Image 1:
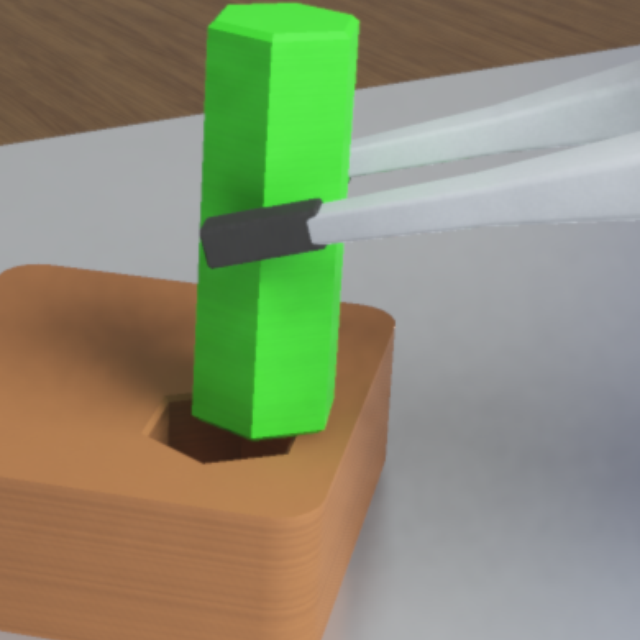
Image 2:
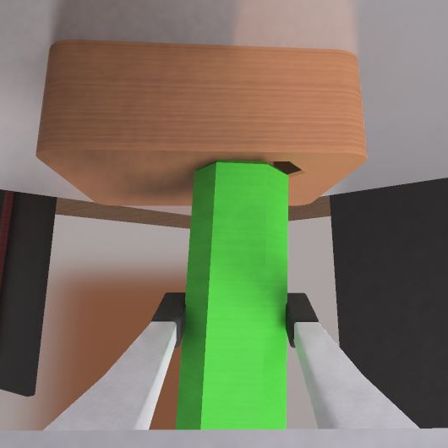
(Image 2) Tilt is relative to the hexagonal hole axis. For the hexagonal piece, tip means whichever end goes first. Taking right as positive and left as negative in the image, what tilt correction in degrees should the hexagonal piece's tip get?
-3°
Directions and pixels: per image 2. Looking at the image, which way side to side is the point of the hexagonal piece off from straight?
Right
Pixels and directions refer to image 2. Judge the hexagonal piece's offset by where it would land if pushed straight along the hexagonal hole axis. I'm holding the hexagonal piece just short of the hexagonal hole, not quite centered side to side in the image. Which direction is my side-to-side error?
Leftward.
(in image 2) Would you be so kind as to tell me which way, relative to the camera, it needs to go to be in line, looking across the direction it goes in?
Away from the camera
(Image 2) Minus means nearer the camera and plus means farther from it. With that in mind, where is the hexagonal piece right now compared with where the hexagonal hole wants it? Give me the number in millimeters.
-6.8 mm
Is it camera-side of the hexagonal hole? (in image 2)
Yes.
